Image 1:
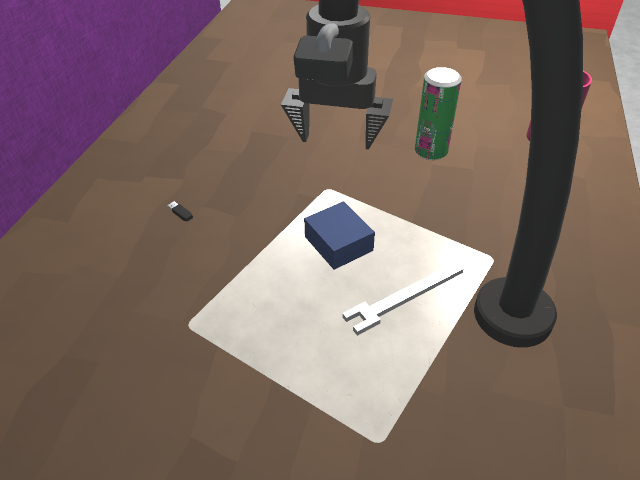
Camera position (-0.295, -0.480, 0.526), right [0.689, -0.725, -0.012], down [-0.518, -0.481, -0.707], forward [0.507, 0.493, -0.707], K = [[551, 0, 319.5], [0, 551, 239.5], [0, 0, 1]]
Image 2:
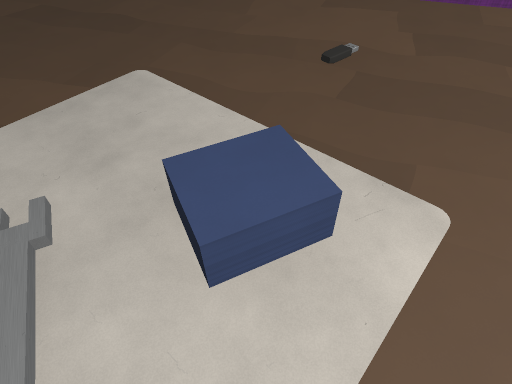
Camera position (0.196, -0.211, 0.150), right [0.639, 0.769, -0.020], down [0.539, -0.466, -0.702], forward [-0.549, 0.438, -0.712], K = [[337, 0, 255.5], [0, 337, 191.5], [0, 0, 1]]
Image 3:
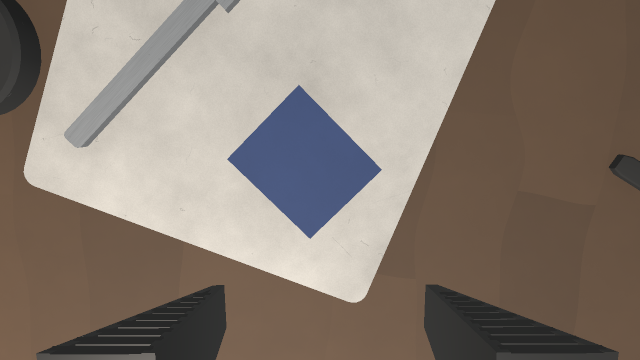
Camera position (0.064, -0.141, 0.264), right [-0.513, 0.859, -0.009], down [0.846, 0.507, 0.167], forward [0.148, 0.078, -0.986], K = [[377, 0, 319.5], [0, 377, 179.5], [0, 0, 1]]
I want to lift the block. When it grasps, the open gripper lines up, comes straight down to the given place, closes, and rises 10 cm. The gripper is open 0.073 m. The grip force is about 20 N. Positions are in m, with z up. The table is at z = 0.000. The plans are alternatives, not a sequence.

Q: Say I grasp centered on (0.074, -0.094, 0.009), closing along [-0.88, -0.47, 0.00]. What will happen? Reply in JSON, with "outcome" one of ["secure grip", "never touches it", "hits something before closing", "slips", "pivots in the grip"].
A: {"outcome": "slips"}

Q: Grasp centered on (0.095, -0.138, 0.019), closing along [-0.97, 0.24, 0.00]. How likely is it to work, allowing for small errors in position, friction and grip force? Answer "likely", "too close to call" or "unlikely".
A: likely

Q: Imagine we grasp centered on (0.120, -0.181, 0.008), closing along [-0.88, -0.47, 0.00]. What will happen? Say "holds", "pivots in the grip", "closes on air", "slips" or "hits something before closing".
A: slips

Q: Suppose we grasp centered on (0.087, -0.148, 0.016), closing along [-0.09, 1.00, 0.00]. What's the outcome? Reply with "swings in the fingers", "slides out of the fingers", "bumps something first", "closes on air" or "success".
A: bumps something first

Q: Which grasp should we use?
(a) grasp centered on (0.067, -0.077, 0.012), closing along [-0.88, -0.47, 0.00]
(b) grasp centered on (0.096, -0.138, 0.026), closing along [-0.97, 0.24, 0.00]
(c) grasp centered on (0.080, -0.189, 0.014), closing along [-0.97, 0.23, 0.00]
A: (b)

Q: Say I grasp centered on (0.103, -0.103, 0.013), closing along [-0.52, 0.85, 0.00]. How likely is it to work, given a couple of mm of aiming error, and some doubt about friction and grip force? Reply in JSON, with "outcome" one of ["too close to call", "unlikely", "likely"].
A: {"outcome": "unlikely"}
